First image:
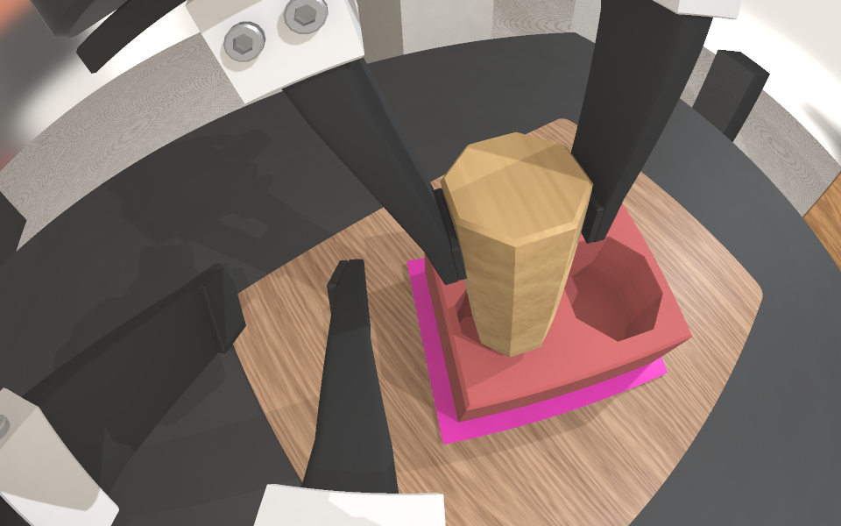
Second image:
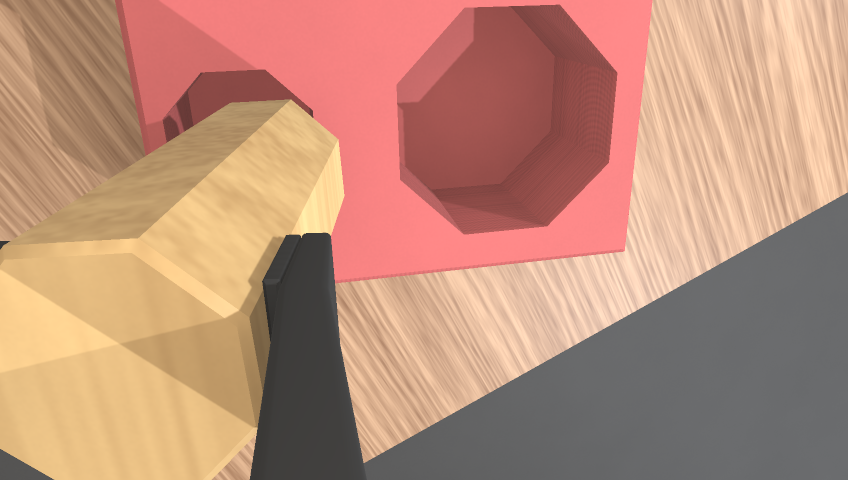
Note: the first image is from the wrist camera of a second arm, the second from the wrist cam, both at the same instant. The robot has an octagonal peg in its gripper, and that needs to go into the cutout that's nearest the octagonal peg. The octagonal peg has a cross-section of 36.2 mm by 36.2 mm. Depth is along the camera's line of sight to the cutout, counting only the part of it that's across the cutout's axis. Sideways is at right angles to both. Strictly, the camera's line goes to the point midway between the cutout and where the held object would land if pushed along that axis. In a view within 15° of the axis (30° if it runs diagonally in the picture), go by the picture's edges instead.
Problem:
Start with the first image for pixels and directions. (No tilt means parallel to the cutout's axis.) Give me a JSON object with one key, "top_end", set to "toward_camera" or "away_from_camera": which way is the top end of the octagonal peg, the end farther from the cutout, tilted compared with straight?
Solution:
{"top_end": "toward_camera"}
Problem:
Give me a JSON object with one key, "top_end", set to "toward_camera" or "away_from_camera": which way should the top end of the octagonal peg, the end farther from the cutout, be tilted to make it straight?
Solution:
{"top_end": "away_from_camera"}
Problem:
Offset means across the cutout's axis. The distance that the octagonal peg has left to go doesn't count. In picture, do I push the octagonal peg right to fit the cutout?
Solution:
No
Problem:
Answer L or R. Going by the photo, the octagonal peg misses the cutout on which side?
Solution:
R
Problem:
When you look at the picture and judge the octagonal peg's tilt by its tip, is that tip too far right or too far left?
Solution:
The tip is too far right.
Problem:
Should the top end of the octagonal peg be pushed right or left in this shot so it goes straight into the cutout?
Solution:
Right.
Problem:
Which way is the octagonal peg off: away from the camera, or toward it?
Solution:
toward
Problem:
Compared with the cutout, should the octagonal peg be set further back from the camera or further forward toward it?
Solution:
Further back
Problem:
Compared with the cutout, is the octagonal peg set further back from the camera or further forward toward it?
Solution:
Further forward
